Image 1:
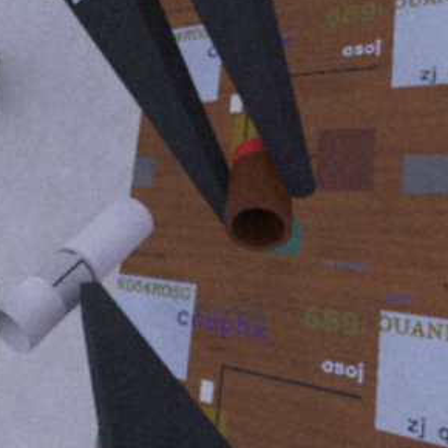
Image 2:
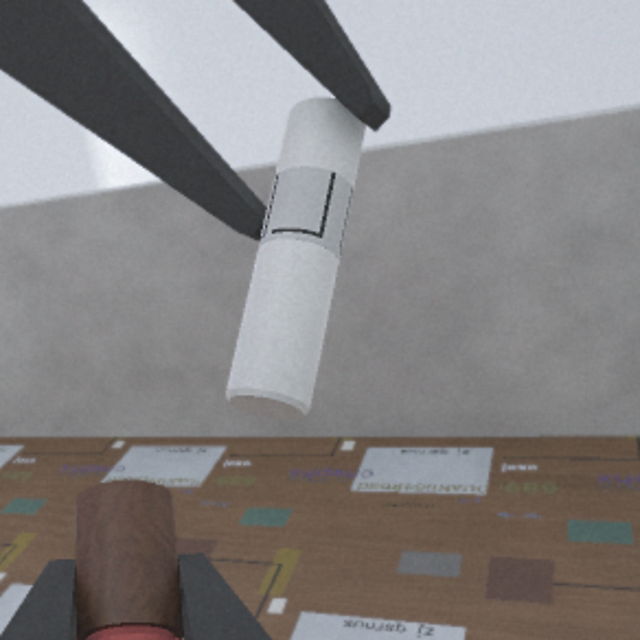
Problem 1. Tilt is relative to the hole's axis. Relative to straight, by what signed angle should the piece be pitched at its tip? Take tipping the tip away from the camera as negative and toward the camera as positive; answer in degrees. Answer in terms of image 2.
+15°

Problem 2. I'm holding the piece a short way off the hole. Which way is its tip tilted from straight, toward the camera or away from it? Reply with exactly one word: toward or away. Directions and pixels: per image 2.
away

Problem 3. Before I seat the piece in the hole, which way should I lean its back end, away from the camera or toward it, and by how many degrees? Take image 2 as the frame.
Away from the camera, by 15 degrees.

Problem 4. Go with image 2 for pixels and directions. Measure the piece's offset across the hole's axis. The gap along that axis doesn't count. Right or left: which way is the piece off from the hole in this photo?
It's off to the right.

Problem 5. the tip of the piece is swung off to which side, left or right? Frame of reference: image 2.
left

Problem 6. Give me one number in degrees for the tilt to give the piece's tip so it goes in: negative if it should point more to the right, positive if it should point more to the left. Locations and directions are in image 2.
-18°

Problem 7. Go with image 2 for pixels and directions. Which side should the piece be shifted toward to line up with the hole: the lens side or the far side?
the far side
